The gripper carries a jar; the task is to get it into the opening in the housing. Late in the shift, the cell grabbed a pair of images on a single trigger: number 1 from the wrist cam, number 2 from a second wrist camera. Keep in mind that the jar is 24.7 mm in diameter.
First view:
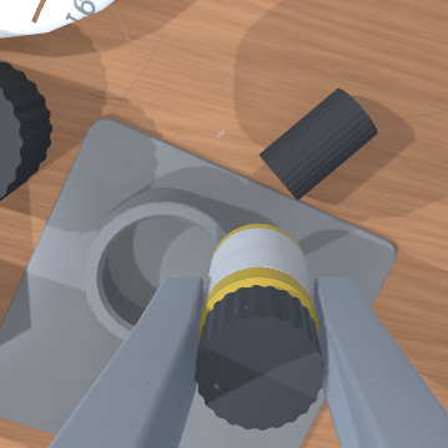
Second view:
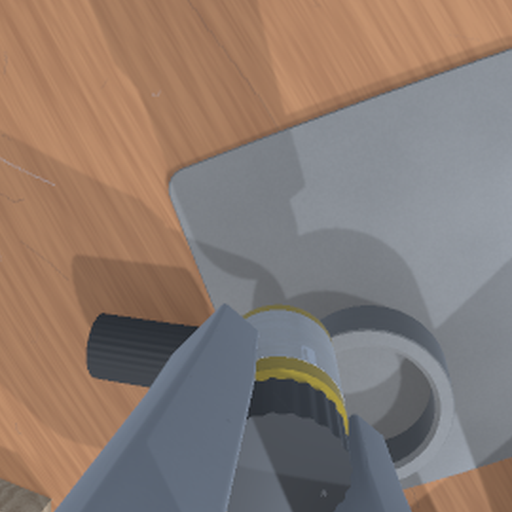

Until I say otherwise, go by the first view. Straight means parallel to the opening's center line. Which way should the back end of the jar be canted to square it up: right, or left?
It should be canted right.
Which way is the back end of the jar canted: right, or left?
It's canted left.
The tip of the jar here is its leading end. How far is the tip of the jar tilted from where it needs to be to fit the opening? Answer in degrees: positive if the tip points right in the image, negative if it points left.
+8°
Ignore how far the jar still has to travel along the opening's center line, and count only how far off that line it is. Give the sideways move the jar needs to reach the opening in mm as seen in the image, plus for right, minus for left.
-25.1 mm
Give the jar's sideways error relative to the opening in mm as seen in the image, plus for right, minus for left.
+25.1 mm
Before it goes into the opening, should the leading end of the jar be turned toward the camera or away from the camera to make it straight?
away
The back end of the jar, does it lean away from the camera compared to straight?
Yes
